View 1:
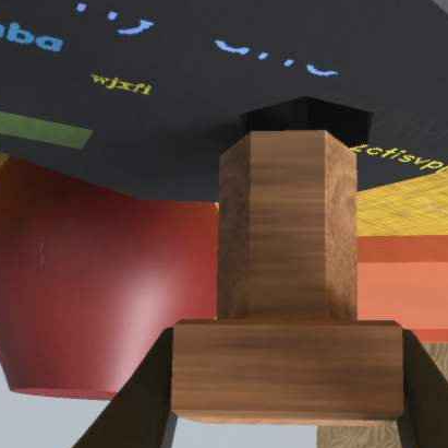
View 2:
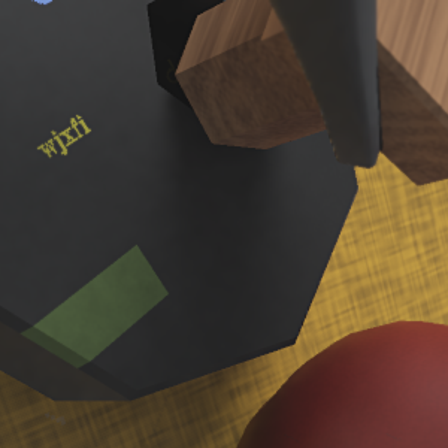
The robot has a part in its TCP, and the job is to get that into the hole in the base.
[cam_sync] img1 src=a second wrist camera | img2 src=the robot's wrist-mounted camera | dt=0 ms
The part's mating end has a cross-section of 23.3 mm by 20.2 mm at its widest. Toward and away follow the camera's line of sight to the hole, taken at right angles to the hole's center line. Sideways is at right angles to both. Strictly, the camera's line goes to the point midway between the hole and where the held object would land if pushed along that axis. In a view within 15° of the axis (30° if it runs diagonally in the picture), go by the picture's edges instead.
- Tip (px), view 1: (287, 155)
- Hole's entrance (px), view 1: (306, 129)
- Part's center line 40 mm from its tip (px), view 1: (285, 389)
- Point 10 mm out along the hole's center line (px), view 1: (304, 188)
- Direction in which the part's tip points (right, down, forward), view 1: [0.02, -0.99, 0.15]
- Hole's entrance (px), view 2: (205, 52)
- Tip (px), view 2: (233, 84)
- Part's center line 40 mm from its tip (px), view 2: (419, 5)
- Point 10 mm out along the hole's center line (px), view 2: (243, 35)
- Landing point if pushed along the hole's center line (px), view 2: (225, 88)
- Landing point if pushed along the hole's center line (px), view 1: (287, 143)
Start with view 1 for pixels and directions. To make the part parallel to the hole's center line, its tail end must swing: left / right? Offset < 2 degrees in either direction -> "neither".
neither
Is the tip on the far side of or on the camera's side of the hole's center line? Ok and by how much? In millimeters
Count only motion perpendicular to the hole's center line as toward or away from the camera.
Far side, 5 mm
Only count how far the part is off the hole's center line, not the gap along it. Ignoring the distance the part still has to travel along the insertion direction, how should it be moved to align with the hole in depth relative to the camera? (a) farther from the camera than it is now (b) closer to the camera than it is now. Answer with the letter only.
b
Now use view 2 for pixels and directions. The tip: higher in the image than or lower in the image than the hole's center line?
Lower
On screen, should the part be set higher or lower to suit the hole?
higher
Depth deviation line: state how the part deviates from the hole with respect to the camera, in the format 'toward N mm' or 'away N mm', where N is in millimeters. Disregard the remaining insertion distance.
away 1 mm
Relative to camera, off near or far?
Far
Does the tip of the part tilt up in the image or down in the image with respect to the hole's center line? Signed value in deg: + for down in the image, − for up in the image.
1
